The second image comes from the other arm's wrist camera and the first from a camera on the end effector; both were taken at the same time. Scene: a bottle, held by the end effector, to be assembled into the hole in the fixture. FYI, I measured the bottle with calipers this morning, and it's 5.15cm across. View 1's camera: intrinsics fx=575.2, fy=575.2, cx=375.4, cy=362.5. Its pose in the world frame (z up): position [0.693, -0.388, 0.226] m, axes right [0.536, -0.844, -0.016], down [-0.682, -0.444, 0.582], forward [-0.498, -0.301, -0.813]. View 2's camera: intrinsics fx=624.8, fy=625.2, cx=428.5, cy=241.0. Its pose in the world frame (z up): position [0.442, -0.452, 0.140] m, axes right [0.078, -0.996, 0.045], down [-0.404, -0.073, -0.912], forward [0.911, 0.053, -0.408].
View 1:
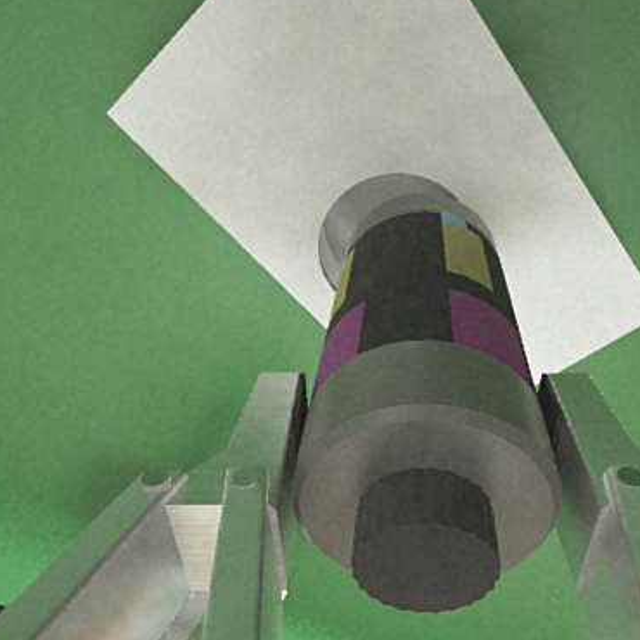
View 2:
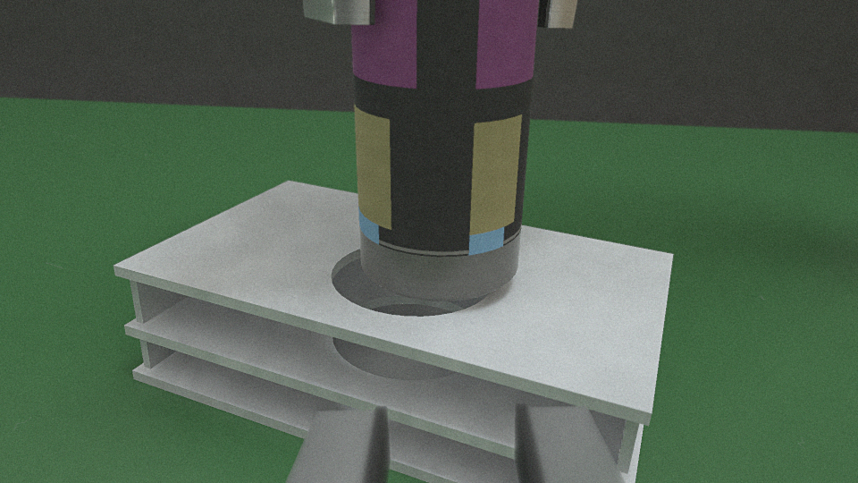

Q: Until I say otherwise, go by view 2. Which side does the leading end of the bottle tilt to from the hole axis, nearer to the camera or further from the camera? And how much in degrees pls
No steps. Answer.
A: Further, 1°
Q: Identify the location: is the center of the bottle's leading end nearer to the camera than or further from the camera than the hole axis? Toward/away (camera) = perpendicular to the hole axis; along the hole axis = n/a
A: Further
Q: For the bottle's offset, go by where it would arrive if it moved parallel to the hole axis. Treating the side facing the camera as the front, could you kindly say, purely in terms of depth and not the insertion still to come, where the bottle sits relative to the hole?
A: Behind it
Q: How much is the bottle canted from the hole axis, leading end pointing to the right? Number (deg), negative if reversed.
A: 2
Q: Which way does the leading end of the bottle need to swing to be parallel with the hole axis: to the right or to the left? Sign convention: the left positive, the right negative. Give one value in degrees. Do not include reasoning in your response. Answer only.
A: 2
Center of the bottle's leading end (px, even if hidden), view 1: [420, 266]
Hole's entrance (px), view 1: [396, 252]
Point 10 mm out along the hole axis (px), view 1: [396, 265]
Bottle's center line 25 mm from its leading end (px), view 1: [420, 302]
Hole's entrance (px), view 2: [412, 274]
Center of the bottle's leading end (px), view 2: [439, 264]
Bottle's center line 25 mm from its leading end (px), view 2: [440, 193]
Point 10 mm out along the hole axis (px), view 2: [413, 247]
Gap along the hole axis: 4 mm
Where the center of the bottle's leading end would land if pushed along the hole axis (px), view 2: [438, 274]
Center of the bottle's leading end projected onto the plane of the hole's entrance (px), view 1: [419, 261]
